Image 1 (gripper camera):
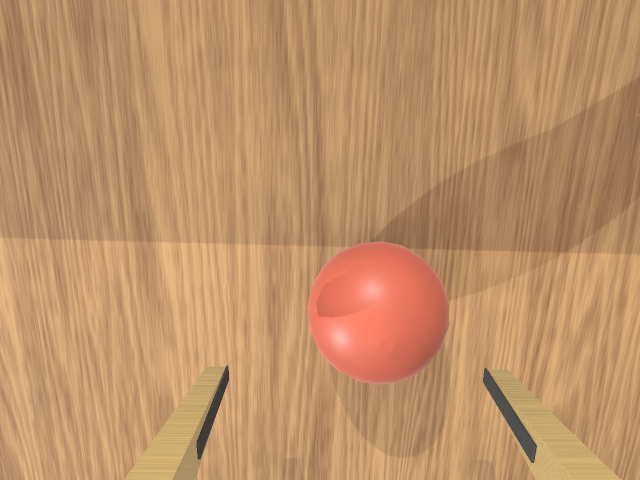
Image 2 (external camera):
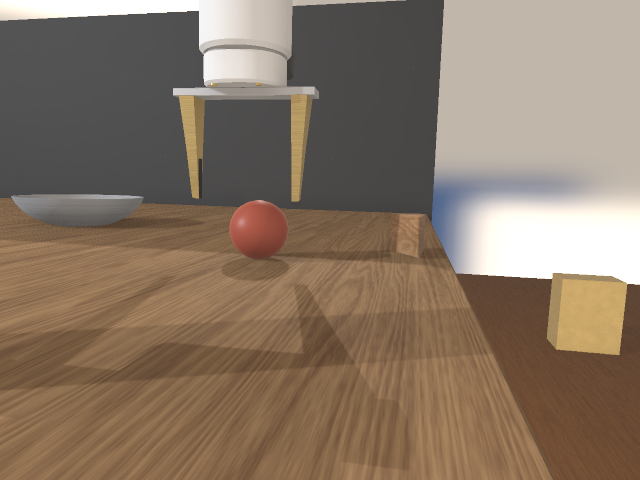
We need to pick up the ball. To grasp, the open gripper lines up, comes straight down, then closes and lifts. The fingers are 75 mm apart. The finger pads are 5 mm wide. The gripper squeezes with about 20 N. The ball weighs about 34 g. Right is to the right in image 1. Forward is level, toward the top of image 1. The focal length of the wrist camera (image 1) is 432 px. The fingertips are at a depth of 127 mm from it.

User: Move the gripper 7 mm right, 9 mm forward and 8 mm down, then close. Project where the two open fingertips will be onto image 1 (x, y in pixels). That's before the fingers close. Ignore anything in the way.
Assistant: (254, 331) and (498, 333)

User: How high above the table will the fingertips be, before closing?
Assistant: 40 mm

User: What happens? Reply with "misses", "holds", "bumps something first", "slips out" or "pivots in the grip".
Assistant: slips out

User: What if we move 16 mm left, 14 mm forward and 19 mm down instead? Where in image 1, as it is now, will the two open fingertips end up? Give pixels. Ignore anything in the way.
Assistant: (190, 301) and (419, 303)

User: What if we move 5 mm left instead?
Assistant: (213, 372) and (467, 374)
